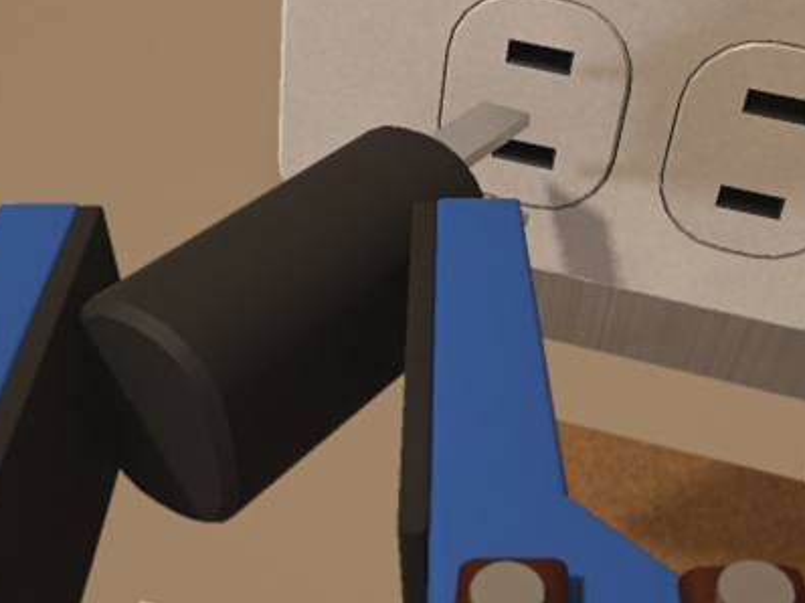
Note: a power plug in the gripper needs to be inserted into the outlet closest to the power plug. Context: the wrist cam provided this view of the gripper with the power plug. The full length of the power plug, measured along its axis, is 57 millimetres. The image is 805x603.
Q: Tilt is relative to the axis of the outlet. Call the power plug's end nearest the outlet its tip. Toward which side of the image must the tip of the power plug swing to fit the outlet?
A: Left

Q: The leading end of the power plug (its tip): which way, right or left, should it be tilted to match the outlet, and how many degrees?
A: Left, 20°

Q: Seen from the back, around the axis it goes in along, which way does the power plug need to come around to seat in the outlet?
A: Clockwise

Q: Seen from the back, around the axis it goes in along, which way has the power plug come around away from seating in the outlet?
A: Counterclockwise

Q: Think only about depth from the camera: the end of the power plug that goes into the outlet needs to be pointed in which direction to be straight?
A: Away from the camera

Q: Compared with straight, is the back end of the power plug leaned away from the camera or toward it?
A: Away from the camera

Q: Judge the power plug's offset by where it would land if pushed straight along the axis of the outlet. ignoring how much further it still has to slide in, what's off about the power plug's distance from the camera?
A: it's too far

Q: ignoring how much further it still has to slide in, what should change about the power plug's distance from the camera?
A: make it closer
